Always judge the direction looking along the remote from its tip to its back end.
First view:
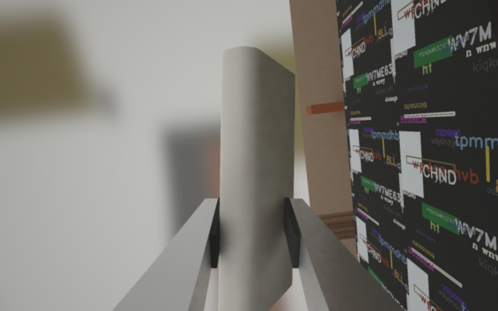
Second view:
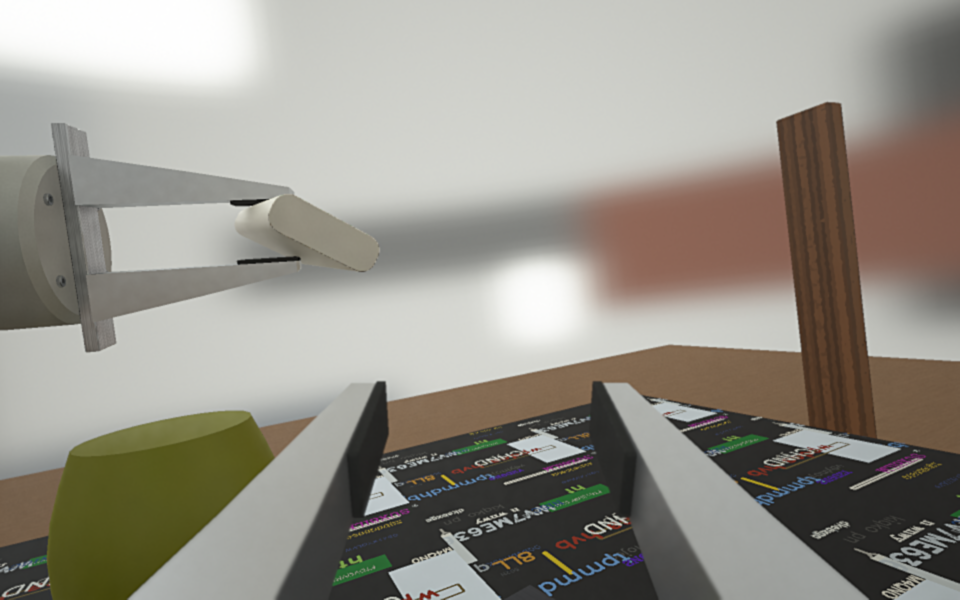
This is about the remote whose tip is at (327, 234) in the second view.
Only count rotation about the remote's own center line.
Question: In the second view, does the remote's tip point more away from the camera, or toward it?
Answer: toward
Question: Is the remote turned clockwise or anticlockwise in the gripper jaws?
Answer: clockwise
